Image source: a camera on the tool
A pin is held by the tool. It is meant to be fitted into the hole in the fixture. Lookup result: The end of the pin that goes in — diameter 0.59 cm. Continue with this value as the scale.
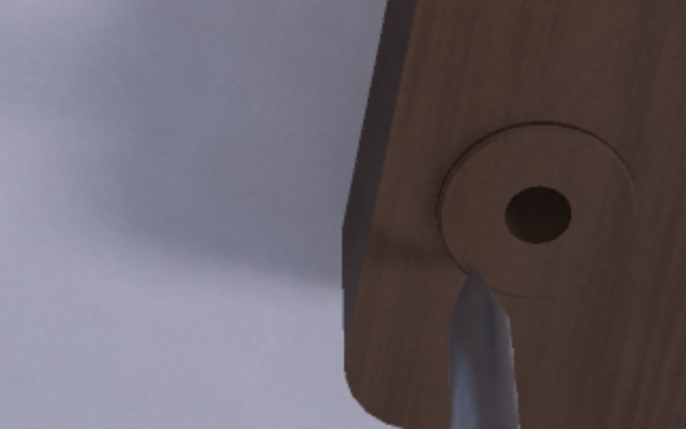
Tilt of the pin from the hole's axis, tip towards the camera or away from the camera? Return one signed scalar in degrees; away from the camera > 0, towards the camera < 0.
1
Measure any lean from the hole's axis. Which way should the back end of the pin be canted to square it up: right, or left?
It should be canted right.
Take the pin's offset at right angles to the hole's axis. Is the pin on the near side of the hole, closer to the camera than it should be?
No
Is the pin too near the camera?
No
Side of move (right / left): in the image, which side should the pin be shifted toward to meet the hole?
Right
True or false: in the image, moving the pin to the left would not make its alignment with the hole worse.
False
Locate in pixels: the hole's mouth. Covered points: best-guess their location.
[538, 215]
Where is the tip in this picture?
[474, 272]
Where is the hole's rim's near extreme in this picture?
[533, 186]
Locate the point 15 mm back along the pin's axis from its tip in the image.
[481, 365]
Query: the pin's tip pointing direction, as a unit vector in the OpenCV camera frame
[0.01, -0.34, 0.94]
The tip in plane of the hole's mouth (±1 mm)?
yes
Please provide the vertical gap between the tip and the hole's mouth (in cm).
0.02
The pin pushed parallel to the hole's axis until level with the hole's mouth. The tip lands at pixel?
[474, 271]
